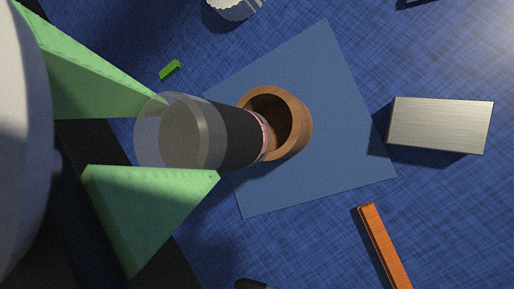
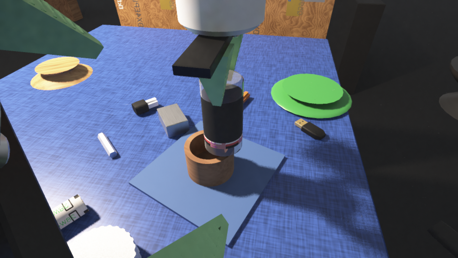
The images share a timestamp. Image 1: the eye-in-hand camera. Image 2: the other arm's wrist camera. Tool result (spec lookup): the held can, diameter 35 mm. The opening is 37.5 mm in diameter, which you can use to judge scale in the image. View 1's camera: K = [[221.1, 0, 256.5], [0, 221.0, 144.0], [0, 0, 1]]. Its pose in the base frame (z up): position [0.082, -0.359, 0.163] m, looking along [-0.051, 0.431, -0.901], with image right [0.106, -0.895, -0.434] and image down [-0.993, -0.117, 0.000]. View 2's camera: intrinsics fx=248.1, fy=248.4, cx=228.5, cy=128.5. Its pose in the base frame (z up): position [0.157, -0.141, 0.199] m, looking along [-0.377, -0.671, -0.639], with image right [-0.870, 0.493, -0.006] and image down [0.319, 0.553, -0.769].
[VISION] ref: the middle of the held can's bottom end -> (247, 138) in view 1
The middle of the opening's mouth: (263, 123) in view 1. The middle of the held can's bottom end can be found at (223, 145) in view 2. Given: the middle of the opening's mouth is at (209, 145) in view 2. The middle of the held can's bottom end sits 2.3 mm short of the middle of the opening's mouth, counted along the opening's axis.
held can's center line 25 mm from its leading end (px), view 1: (227, 138)
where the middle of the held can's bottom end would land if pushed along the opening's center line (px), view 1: (249, 138)

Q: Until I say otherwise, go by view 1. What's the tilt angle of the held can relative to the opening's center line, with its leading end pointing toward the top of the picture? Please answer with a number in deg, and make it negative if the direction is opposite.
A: 1.4
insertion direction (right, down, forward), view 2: [0.01, 0.77, 0.64]
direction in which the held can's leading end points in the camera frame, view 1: [0.38, -0.03, 0.92]
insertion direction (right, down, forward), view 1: [0.43, 0.00, 0.90]
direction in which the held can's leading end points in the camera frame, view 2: [0.01, 0.81, 0.59]

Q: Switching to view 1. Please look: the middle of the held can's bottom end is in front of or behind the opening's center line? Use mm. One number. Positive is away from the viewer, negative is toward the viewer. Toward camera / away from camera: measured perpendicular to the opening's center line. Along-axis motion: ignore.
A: 9.1

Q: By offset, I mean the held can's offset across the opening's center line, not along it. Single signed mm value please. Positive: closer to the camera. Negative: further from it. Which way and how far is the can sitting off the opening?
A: -9.1
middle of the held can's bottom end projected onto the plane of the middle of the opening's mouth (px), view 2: (223, 147)
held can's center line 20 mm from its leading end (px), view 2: (223, 128)
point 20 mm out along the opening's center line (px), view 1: (248, 119)
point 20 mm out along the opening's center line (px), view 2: (207, 129)

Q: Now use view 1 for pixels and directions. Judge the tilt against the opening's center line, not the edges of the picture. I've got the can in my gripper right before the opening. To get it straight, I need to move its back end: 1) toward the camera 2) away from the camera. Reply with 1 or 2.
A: 2

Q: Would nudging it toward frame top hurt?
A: No

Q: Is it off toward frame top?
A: No

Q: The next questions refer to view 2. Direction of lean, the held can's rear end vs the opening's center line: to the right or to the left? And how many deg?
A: 0.1° left

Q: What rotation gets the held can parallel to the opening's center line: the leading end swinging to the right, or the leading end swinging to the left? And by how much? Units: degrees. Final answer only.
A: 0.1° left
